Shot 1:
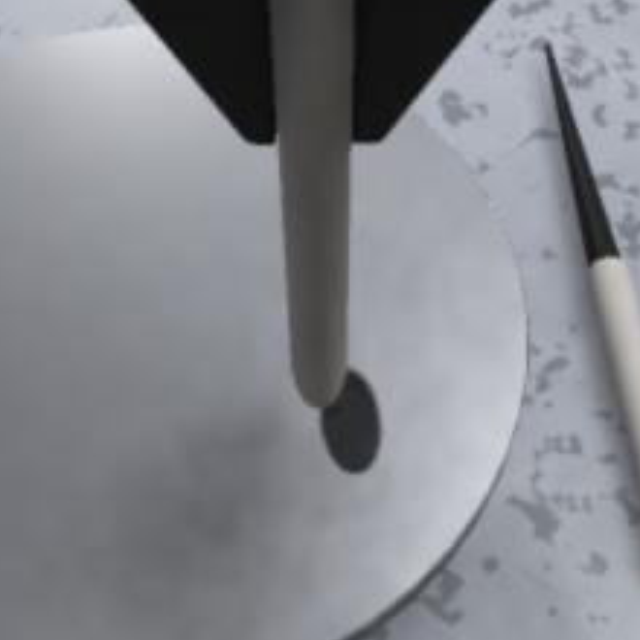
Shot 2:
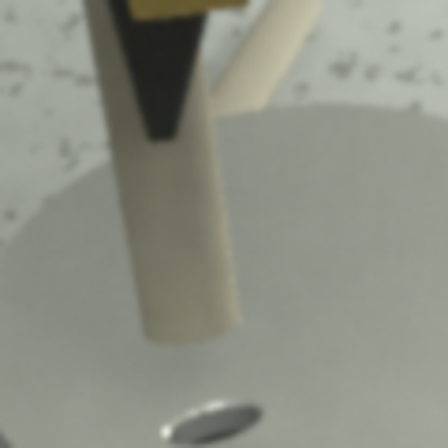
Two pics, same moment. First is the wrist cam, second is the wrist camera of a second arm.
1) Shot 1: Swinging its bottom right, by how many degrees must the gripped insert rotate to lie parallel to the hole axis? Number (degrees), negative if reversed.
-1.0
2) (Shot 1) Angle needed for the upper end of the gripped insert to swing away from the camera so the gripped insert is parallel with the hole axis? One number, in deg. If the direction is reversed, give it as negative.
-2.6
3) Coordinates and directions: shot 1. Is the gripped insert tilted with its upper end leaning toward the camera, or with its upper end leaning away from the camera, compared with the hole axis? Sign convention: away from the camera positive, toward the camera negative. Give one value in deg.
2.6
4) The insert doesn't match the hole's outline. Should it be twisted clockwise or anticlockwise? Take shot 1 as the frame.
anticlockwise
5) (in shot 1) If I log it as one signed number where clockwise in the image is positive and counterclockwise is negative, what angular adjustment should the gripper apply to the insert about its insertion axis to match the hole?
-4.7°
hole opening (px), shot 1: [350, 419]
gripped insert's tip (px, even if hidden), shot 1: [319, 360]
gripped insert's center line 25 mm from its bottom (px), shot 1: [316, 233]
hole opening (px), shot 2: [213, 423]
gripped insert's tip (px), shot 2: [193, 333]
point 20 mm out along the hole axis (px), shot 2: [193, 333]
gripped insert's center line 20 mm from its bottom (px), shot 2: [177, 233]
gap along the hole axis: 16 mm
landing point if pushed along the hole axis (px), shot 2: [209, 405]
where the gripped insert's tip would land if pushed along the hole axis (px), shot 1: [318, 419]
